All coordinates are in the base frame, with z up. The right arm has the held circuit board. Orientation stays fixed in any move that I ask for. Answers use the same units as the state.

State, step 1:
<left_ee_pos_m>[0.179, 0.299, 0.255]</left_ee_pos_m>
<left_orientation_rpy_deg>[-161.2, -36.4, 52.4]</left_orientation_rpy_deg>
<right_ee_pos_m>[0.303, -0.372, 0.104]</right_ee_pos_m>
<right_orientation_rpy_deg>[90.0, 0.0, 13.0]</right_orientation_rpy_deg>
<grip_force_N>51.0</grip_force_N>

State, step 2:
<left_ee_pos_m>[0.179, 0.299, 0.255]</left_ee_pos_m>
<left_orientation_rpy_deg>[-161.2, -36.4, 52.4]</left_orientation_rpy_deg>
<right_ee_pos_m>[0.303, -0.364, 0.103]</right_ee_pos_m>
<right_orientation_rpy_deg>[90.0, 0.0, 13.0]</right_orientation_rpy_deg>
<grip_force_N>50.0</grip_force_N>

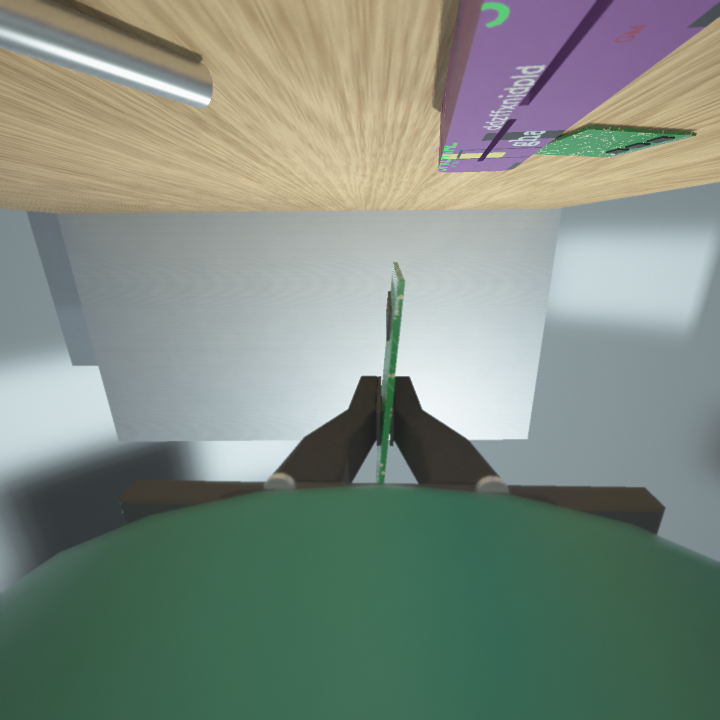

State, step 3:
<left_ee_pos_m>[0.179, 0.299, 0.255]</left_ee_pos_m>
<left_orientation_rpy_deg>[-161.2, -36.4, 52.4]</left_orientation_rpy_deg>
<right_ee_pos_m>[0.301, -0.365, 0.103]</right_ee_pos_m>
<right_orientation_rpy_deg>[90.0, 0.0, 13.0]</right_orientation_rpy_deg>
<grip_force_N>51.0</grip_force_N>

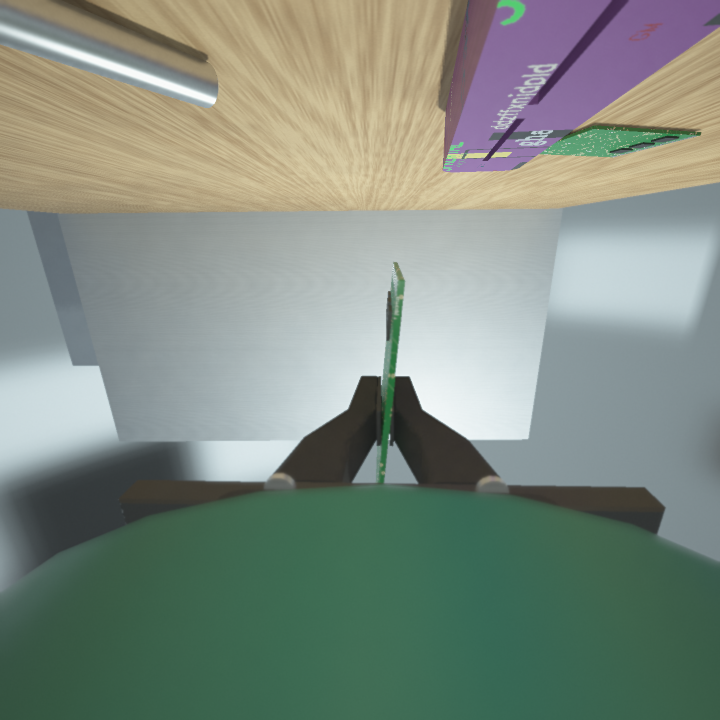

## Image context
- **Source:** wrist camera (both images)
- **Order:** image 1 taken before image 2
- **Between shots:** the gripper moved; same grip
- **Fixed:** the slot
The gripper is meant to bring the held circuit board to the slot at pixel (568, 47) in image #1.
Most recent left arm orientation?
[-161.2, -36.4, 52.4]
